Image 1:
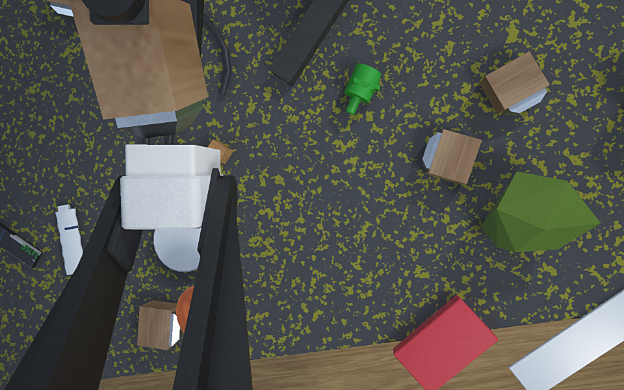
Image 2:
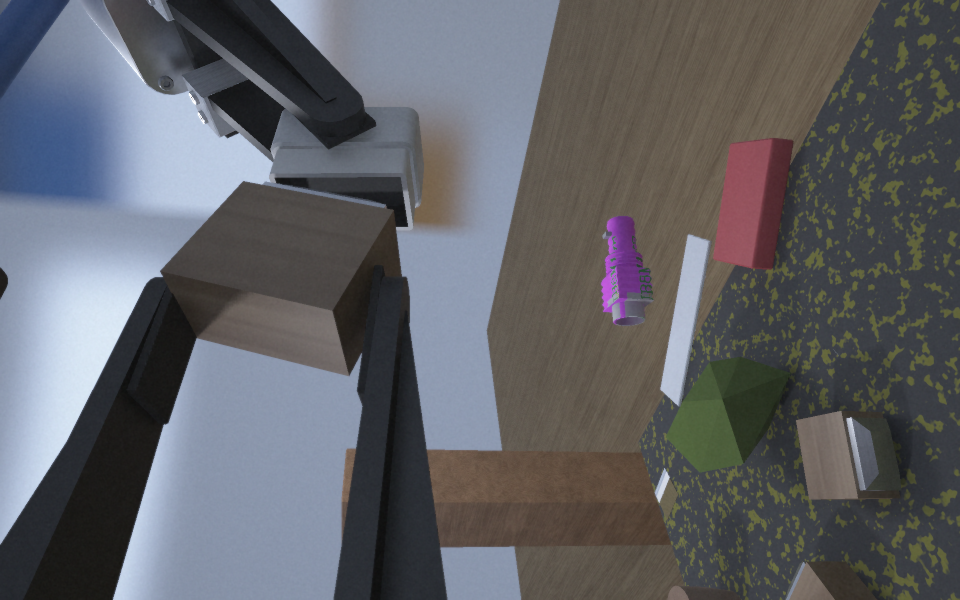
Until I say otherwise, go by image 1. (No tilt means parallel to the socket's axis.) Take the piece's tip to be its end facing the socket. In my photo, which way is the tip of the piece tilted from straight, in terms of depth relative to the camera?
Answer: Away from the camera
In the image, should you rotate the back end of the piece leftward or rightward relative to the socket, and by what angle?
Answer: Rightward, 11°
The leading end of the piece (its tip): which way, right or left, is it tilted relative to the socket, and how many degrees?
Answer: Right, 11°
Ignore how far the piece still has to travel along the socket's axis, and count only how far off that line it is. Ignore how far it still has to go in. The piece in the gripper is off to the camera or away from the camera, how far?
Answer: Away from the camera, 1.1 mm.
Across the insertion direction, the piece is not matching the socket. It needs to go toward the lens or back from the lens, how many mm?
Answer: Toward the lens, 1.1 mm.
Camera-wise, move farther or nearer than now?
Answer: Nearer
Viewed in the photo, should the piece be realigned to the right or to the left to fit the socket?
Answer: Right
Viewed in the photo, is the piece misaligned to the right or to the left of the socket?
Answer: Left
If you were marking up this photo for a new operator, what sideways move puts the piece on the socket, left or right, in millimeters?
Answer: Right, 2.9 mm
